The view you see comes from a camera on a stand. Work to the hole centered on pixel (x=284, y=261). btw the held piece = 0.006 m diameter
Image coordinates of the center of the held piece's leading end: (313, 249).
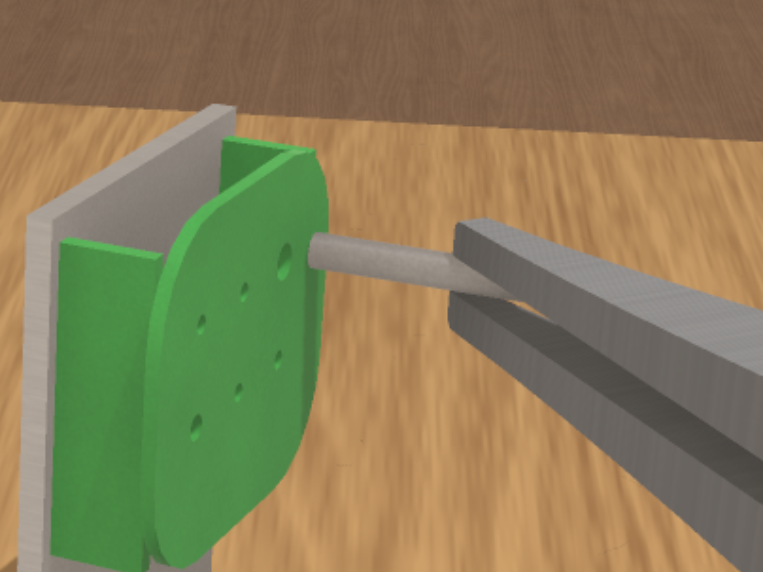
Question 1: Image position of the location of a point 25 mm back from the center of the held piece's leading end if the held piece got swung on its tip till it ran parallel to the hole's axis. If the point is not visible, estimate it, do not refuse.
(460, 275)
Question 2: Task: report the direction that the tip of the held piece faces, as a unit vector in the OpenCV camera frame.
[-0.90, -0.18, 0.40]
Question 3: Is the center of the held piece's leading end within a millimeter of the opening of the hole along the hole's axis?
Yes
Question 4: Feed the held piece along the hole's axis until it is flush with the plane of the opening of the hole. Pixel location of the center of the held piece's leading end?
(312, 249)
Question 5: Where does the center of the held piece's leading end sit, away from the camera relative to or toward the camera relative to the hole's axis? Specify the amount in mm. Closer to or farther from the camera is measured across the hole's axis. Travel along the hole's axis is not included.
Away, 12.3 mm
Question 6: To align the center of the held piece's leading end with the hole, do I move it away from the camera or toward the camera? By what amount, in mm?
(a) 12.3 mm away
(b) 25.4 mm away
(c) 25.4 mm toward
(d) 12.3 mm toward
d
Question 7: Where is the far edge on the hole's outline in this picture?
(290, 262)
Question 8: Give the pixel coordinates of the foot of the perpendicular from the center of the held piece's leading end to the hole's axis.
(286, 262)
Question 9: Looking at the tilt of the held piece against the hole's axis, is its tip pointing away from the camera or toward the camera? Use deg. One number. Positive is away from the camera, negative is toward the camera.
-3
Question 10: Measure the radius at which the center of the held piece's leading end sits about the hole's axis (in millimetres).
12.6 mm
